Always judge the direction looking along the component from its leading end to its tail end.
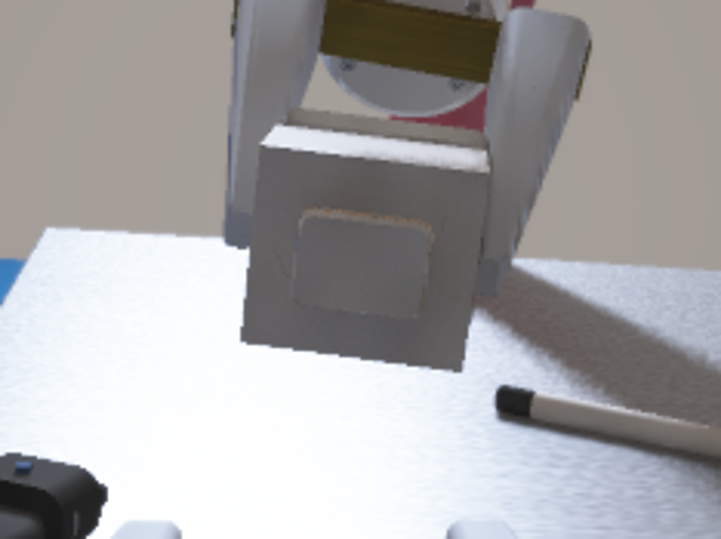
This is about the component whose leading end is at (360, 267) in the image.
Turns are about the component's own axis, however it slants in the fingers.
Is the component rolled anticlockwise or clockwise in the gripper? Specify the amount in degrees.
Anticlockwise, 3 degrees
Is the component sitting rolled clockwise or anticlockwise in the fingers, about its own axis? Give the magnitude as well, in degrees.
Anticlockwise, 3 degrees
